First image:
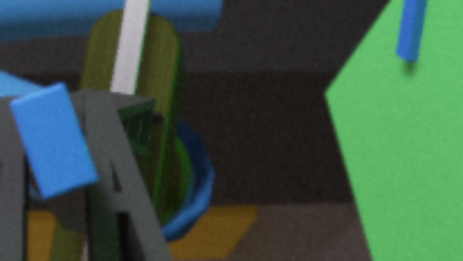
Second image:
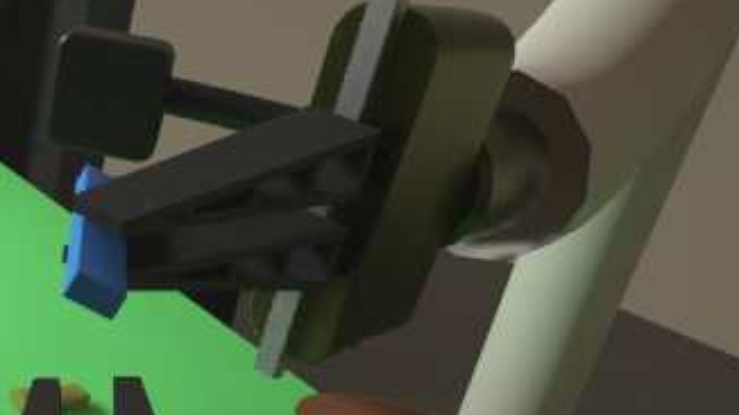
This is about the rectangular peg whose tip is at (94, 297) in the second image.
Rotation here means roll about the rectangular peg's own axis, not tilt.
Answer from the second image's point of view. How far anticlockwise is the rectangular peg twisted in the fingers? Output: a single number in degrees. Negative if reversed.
-18.5
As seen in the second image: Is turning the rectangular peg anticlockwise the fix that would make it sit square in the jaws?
Yes
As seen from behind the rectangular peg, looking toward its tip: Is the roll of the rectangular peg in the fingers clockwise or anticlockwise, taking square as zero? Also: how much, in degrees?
18.5° anticlockwise
